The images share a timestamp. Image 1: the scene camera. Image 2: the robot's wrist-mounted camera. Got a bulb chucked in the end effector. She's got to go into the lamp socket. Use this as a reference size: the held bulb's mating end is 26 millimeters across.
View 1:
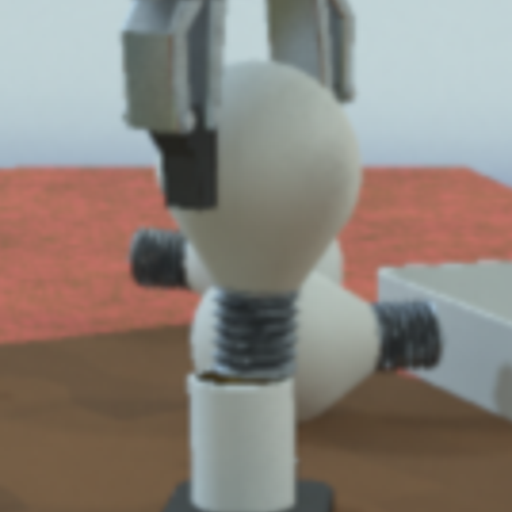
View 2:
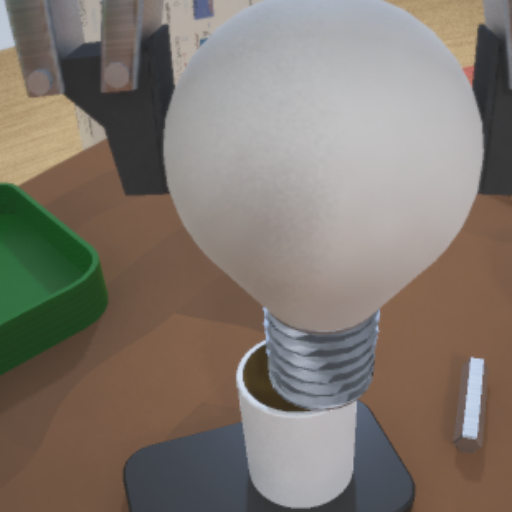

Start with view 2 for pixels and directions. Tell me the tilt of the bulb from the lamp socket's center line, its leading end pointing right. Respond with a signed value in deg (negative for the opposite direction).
0
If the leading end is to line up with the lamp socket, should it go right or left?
Left
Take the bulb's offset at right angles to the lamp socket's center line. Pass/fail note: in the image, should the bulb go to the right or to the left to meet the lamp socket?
To the left
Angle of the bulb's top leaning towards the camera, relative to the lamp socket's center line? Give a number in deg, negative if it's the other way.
3
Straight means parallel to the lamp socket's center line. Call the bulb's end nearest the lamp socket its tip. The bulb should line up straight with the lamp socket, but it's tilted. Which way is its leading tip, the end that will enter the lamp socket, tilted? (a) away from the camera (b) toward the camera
a
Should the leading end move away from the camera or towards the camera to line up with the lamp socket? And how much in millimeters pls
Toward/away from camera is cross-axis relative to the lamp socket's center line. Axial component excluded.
1.4 mm away
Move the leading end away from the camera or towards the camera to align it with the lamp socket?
Away
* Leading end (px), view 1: [254, 371]
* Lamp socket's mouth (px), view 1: [241, 376]
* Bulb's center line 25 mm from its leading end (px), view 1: [256, 286]
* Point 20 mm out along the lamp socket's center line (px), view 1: [239, 308]
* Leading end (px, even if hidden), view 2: [321, 372]
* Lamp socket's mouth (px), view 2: [297, 371]
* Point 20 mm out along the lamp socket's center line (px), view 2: [294, 307]
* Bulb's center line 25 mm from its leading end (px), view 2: [321, 293]
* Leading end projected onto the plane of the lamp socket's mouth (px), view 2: [321, 375]
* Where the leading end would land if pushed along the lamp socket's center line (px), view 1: [254, 373]
